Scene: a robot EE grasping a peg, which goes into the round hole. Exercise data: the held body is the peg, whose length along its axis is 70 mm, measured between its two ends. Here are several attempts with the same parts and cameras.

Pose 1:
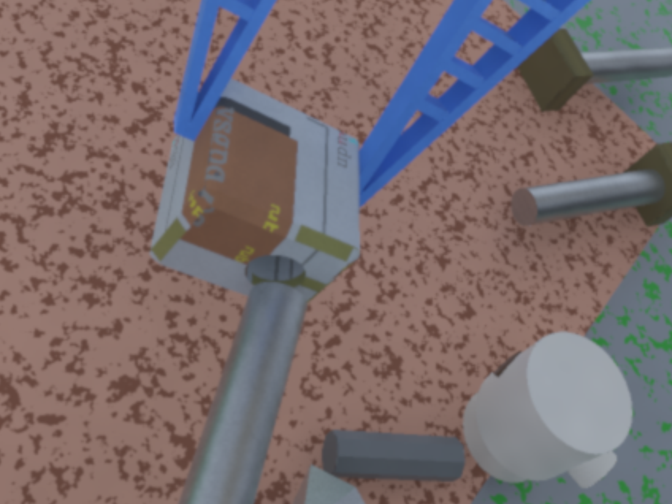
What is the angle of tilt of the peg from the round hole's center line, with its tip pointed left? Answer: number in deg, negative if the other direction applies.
-11
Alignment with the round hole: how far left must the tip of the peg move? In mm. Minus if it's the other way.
1.0
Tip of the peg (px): [278, 300]
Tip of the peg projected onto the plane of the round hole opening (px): [279, 284]

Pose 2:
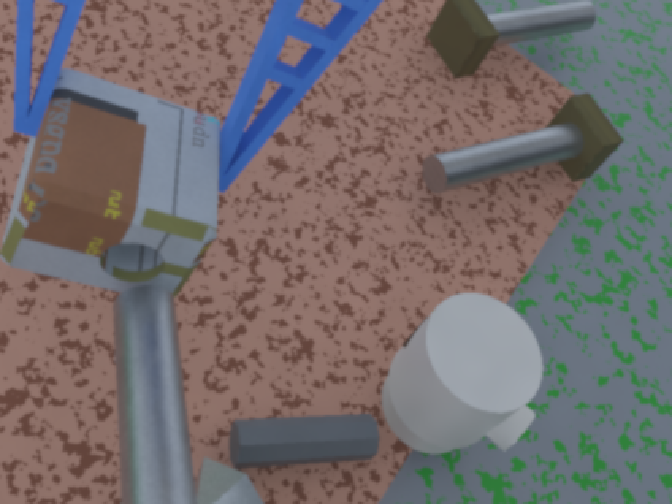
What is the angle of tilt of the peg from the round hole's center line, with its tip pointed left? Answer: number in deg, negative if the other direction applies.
8
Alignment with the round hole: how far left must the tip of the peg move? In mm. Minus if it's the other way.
3.1
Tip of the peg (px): [144, 304]
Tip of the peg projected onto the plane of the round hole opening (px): [145, 292]

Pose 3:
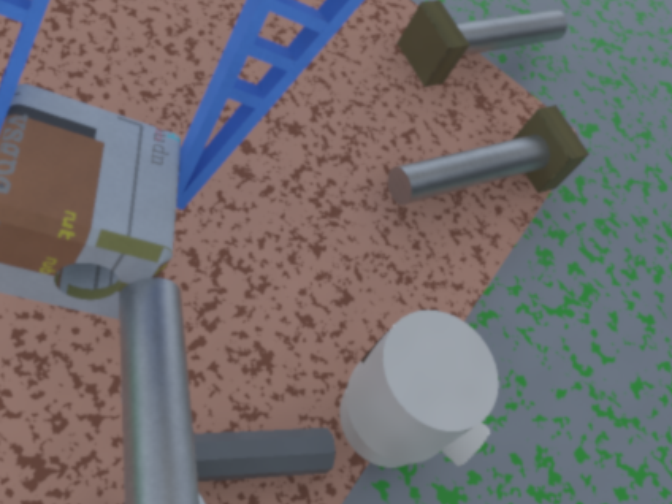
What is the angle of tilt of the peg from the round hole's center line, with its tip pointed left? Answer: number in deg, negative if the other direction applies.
7
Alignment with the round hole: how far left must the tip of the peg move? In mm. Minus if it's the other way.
12.2
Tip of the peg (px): [150, 296]
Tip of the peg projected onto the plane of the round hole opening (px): [150, 292]

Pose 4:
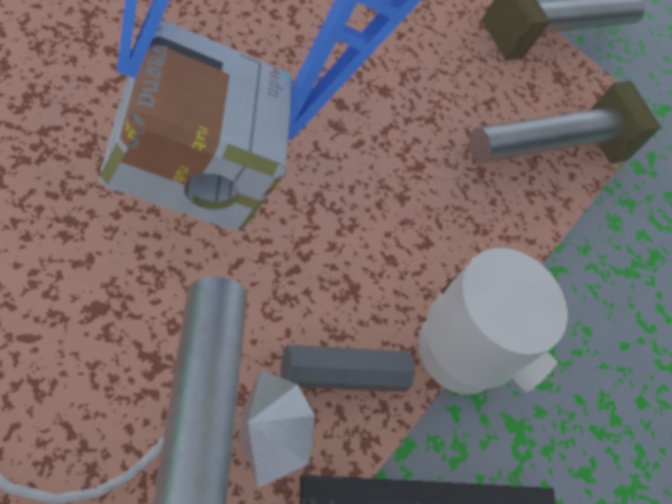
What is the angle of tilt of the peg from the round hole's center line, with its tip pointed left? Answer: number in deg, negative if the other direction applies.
0
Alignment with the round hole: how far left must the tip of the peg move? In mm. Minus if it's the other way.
4.2
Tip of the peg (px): [217, 294]
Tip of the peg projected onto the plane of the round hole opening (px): [230, 191]

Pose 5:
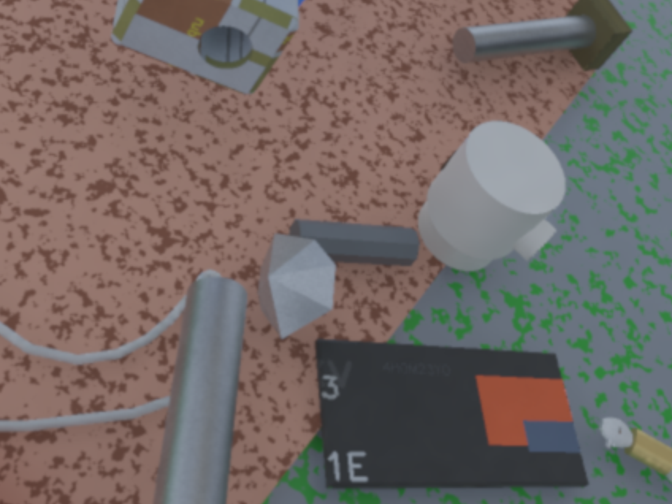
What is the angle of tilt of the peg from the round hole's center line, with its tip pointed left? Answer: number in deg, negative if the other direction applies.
-4
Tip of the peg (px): [217, 294]
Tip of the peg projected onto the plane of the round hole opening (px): [224, 118]

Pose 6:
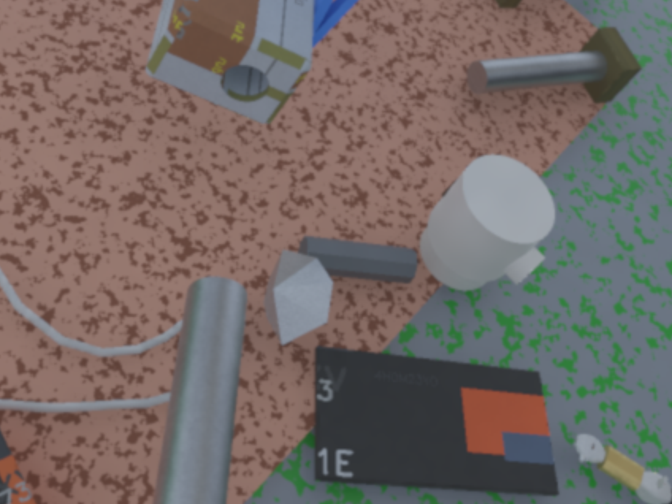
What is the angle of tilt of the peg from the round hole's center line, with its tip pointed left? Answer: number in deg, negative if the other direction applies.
0
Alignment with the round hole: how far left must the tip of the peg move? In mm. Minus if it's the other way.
0.0
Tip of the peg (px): [217, 294]
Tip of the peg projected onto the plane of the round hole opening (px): [245, 83]

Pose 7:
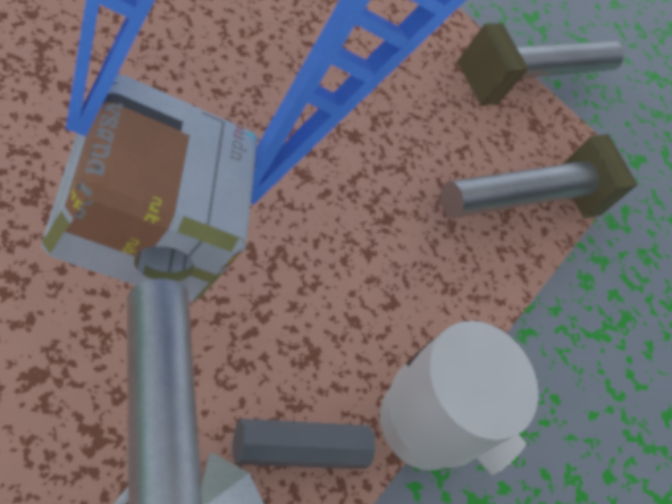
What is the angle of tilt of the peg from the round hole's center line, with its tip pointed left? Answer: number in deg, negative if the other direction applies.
10
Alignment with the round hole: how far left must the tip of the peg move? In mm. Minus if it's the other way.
0.0
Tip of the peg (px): [158, 297]
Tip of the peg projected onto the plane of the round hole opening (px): [164, 264]
